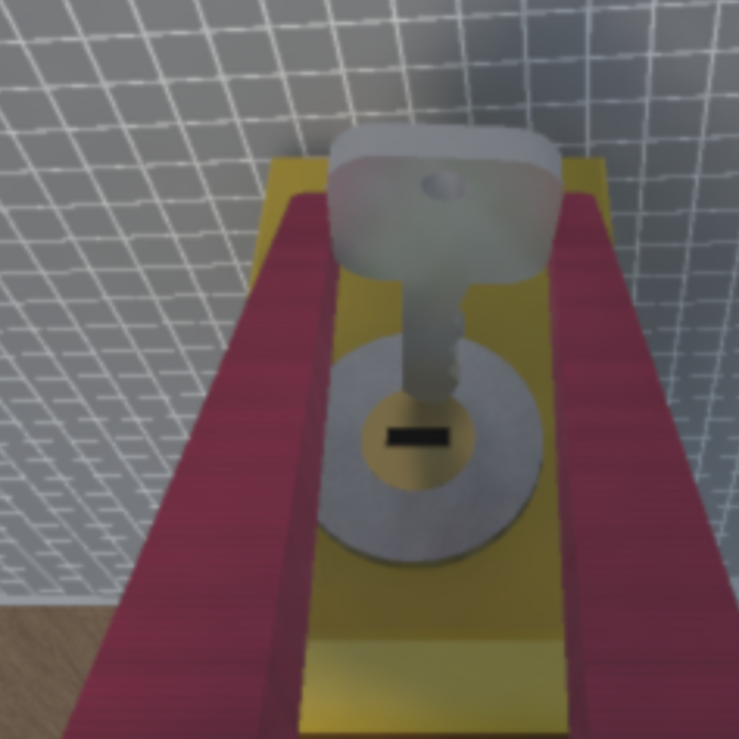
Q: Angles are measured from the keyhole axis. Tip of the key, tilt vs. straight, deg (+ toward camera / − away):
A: -6°
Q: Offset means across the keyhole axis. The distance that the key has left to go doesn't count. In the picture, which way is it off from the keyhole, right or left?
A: right
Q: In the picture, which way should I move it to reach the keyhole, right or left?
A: left
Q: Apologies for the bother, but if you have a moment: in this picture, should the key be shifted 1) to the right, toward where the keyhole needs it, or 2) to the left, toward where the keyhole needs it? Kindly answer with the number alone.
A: 2
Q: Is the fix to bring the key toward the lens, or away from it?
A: Toward the lens, 5.2 mm.
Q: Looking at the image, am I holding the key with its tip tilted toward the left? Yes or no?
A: Yes
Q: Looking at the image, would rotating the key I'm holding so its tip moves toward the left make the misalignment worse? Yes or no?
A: Yes
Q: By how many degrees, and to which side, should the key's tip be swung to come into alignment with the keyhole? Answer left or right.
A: 3 degrees, right
